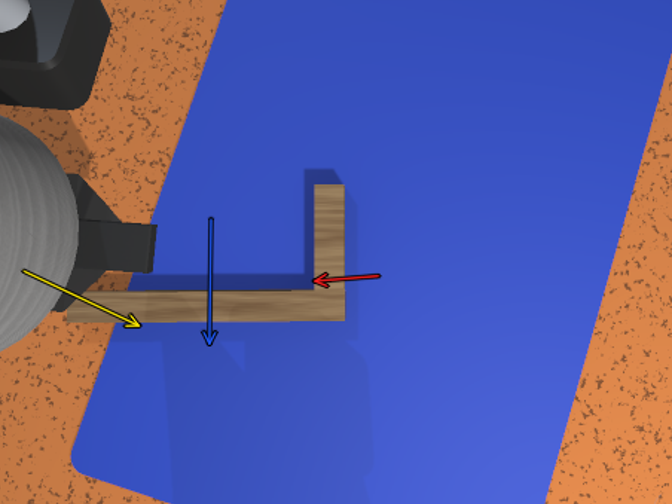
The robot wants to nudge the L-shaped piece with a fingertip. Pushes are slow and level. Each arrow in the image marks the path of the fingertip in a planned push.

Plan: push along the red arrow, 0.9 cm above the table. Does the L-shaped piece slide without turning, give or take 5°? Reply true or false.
true
